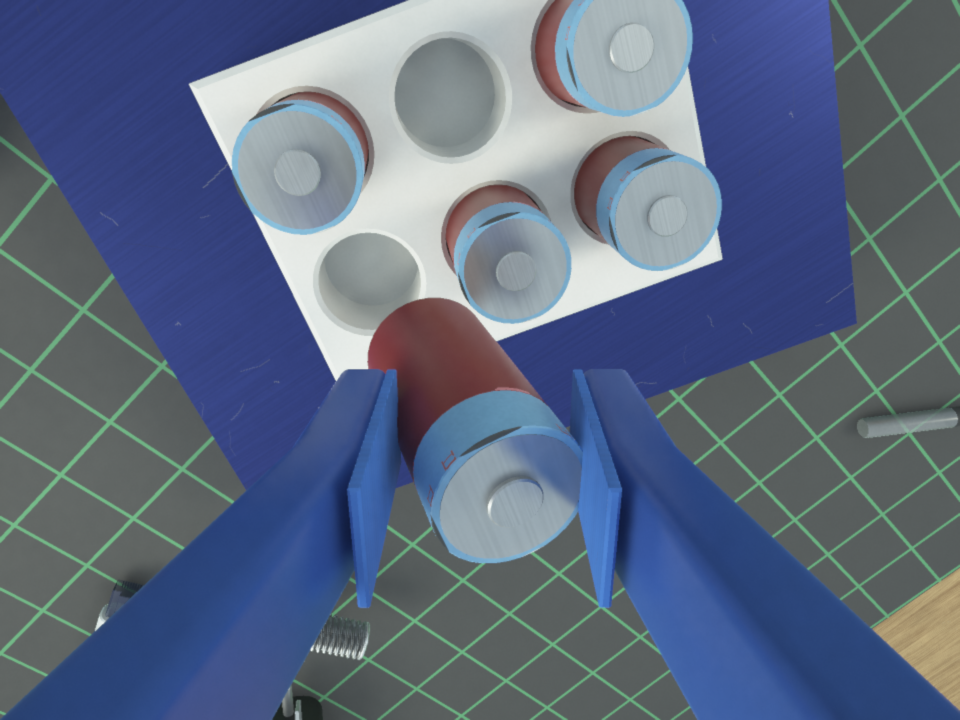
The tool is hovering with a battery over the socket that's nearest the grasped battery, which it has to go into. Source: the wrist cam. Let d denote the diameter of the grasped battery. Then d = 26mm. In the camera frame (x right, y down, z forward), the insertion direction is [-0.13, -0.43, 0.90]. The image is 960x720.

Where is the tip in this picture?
(427, 353)
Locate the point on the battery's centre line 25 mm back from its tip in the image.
(463, 414)
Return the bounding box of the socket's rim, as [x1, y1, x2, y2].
[317, 233, 421, 331]
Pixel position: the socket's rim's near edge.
(367, 233)
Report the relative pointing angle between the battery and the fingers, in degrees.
20°
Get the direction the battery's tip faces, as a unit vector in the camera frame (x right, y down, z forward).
[-0.33, -0.46, 0.82]
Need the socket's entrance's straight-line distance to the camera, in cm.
18.5 cm
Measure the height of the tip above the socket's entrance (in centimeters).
4.23 cm
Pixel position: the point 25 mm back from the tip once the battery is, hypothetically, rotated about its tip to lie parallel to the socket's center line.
(434, 409)
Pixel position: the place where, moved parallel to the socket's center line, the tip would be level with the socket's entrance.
(419, 289)
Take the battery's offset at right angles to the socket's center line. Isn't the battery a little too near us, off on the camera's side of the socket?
No
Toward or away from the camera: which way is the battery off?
Away from the camera
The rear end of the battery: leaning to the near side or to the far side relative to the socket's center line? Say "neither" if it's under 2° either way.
far side
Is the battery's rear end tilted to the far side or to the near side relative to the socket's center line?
far side
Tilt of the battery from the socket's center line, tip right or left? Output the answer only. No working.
left
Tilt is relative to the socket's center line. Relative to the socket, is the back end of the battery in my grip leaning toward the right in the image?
Yes
